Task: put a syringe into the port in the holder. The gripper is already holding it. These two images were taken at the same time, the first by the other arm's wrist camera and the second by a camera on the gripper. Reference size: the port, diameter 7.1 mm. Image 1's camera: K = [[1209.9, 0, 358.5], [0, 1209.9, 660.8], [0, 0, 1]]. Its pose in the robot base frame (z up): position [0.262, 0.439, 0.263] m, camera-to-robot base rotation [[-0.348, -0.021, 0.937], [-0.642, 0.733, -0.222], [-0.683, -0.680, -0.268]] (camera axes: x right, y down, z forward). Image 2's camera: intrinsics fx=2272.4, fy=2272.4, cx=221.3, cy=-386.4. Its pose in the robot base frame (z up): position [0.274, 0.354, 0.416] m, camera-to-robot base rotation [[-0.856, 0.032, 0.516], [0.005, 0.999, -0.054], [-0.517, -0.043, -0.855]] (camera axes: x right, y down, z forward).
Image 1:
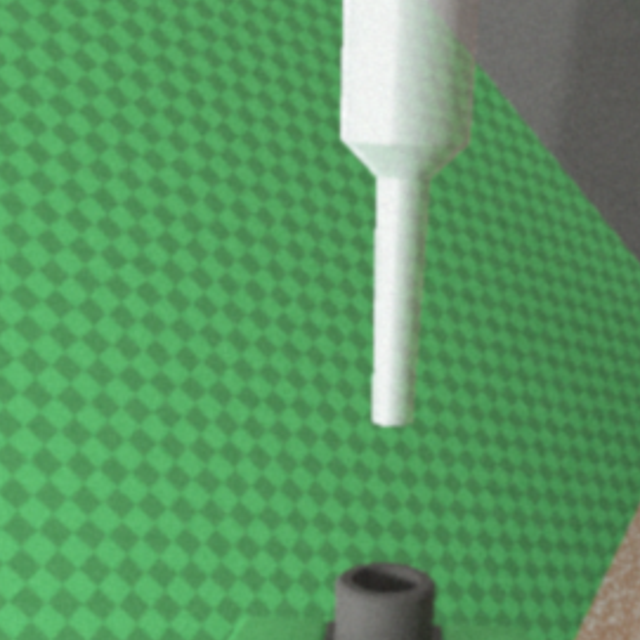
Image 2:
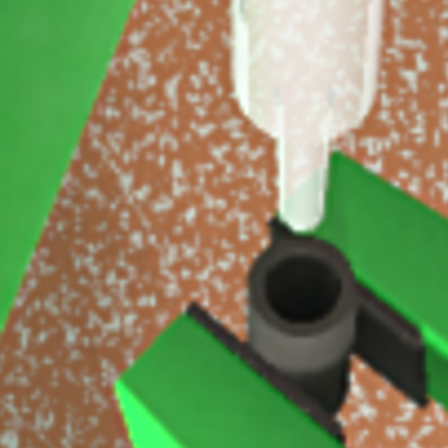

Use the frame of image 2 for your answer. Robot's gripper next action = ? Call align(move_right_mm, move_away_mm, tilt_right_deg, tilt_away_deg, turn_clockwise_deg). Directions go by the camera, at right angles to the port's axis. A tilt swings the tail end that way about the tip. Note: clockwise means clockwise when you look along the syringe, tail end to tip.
align(0.2, -0.2, 0, 0, 0)
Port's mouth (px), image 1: (386, 579)
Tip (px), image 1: (393, 420)
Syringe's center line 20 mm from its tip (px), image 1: (403, 197)
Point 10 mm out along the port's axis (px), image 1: (390, 484)
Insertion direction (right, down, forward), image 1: [-0.03, 0.89, 0.45]
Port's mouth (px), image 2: (301, 286)
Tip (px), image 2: (301, 210)
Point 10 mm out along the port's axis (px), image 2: (303, 242)
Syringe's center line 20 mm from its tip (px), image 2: (304, 104)
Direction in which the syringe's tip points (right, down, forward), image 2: [0.01, 0.62, 0.79]
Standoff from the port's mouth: 16.3 mm
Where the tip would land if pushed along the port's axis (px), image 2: (299, 284)
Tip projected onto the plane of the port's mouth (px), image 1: (386, 578)
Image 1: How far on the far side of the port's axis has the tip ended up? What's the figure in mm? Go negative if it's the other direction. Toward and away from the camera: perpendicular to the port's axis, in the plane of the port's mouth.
0.3
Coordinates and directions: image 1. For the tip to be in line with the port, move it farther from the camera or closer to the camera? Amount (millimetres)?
0.3 mm closer
